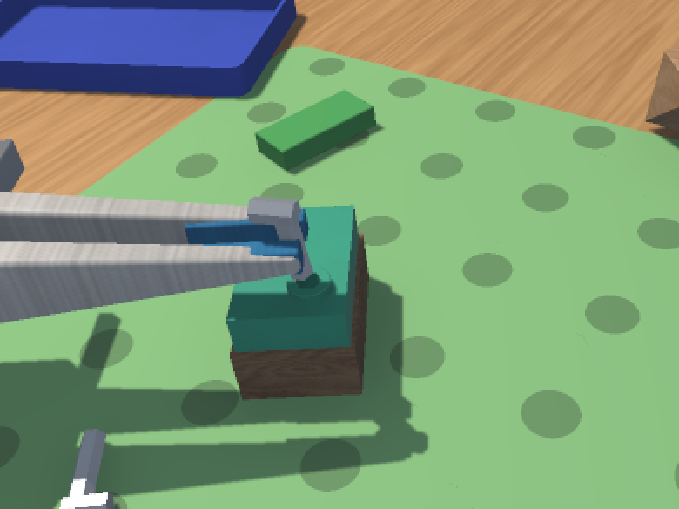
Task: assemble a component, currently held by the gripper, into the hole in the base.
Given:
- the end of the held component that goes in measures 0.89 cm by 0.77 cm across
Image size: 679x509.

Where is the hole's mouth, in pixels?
[308, 280]

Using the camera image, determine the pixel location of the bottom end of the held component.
[301, 272]

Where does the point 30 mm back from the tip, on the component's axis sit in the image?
[283, 213]

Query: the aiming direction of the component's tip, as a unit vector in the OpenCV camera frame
[0.10, 0.67, 0.74]

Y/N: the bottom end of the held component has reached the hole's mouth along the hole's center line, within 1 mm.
no

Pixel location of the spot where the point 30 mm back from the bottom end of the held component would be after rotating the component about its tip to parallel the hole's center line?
[287, 203]

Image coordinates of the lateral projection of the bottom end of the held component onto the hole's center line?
[304, 263]

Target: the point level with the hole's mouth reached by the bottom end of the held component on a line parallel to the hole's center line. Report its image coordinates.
[304, 289]

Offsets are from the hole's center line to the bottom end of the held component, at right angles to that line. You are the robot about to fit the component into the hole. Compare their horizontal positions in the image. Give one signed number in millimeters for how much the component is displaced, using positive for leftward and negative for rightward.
+1.8 mm

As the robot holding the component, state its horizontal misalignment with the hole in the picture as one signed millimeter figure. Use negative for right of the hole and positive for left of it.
+1.8 mm

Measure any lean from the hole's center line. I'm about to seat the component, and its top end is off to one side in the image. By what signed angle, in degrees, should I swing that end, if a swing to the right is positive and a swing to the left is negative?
3°

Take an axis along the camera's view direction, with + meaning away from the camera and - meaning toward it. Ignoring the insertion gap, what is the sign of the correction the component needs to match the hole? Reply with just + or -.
+

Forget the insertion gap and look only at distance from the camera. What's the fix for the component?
Move it away from the camera.

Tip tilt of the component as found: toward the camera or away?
As found, the tip is tilted 8° away from the camera.

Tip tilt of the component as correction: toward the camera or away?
As correction, the tip should be tilted 8° toward the camera.

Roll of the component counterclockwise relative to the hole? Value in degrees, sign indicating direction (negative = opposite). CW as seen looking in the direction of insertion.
-12

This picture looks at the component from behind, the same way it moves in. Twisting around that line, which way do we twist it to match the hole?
Counterclockwise.
